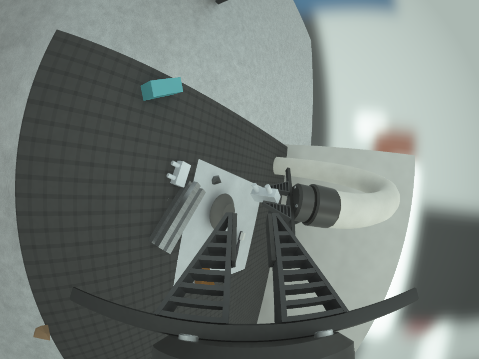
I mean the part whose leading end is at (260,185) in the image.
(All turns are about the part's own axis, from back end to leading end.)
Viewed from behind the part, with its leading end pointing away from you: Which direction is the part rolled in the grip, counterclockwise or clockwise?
Counterclockwise

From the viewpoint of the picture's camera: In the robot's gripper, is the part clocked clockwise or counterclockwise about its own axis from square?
Clockwise

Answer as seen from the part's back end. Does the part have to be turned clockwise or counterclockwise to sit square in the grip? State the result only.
Clockwise
